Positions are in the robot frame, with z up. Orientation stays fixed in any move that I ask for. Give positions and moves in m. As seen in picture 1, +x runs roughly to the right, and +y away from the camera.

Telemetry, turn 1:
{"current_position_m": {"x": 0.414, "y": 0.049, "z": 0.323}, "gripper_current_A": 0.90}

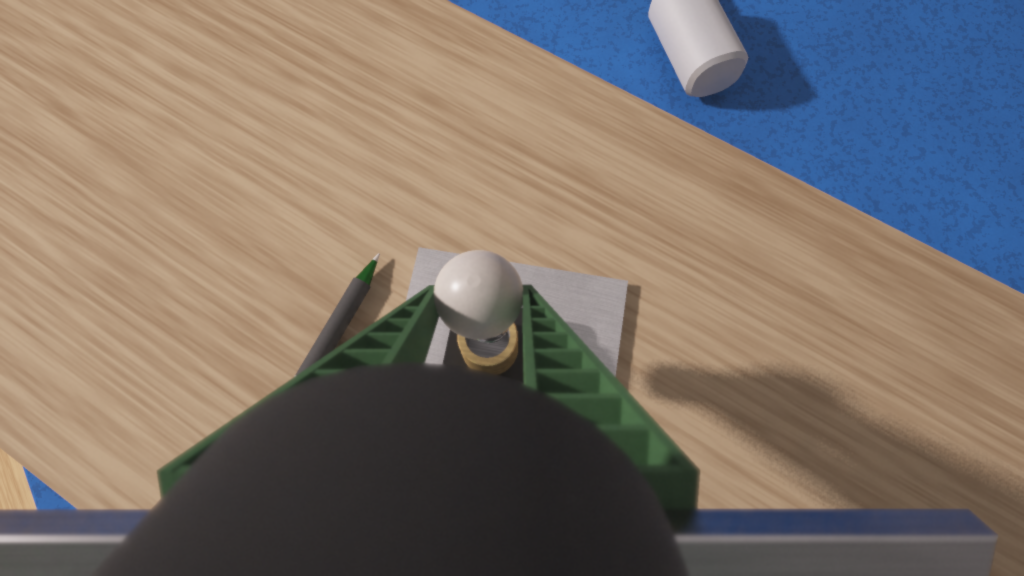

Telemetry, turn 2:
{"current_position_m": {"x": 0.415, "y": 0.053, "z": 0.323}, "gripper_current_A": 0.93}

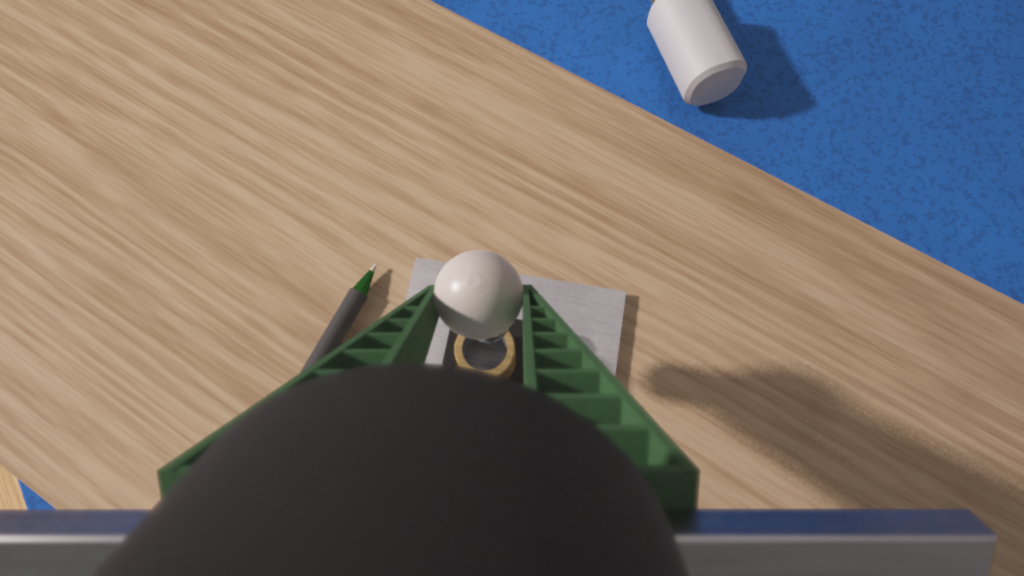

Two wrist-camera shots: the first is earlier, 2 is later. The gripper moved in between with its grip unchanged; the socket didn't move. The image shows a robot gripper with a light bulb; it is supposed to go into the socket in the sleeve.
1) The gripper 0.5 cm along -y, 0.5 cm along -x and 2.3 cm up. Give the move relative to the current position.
{"x": -0.005, "y": -0.005, "z": 0.023}
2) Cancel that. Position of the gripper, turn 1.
{"x": 0.414, "y": 0.049, "z": 0.323}
